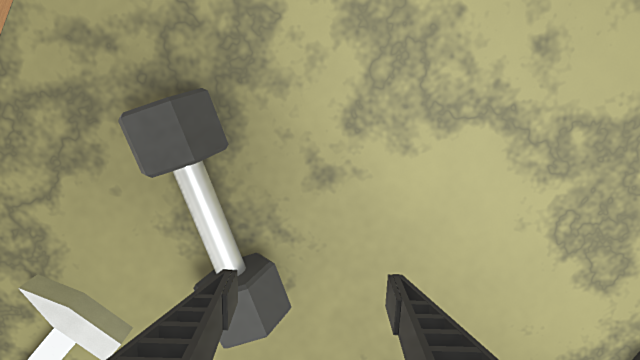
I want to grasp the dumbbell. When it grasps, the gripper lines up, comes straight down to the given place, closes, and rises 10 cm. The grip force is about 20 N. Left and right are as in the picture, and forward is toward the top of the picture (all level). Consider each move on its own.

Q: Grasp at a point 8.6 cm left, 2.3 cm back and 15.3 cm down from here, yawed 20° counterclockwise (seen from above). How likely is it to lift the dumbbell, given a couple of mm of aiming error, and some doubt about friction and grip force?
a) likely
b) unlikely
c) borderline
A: c

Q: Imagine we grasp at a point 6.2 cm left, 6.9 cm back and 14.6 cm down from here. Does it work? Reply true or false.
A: false
